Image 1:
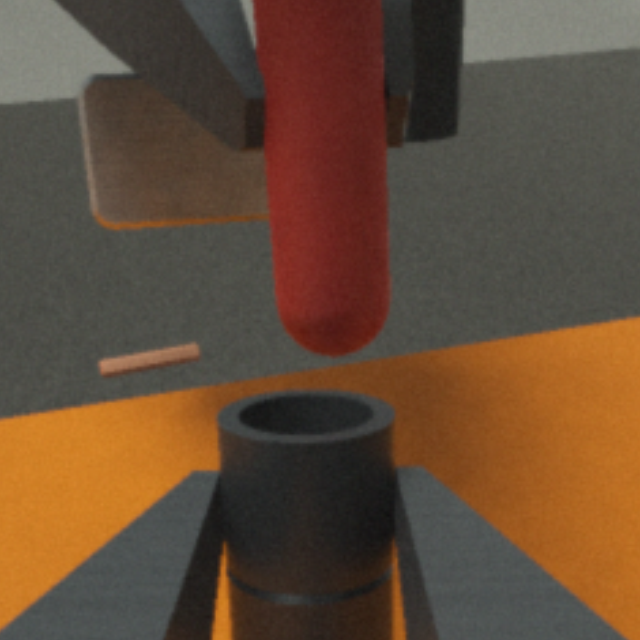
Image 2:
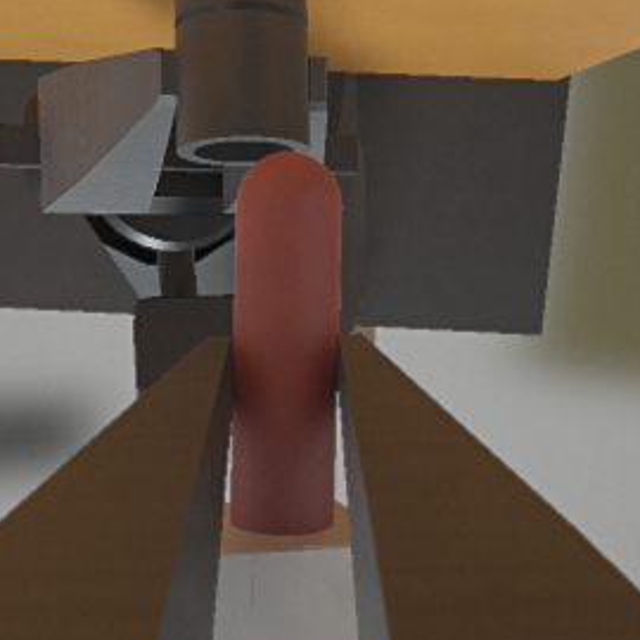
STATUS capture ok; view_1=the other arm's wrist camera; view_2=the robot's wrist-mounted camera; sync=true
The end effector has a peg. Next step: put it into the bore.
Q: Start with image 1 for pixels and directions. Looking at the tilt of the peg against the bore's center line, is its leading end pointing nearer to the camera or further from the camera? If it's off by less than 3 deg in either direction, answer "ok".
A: ok

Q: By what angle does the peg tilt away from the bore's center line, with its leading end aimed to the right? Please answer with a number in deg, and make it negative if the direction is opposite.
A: 2

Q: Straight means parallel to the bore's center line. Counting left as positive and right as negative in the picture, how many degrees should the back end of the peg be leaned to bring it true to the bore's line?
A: -2°

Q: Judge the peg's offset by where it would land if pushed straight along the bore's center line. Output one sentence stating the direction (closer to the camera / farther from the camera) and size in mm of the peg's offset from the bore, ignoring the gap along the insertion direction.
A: The peg is 16.7 mm farther from the camera.

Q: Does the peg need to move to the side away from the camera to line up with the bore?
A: No
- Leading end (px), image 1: (336, 353)
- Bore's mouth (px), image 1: (306, 413)
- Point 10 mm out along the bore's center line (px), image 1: (304, 336)
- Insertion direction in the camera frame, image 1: [0.02, 0.93, 0.36]
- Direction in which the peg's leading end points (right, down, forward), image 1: [0.06, 0.92, 0.38]
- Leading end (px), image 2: (290, 153)
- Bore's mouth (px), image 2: (244, 152)
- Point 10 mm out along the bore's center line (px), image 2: (245, 210)
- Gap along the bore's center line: 3.7 mm
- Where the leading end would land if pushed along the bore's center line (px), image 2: (289, 129)
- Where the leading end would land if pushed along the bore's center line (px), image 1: (336, 378)

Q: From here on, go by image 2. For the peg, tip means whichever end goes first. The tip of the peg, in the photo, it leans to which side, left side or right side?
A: right

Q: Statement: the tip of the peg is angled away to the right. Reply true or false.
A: true
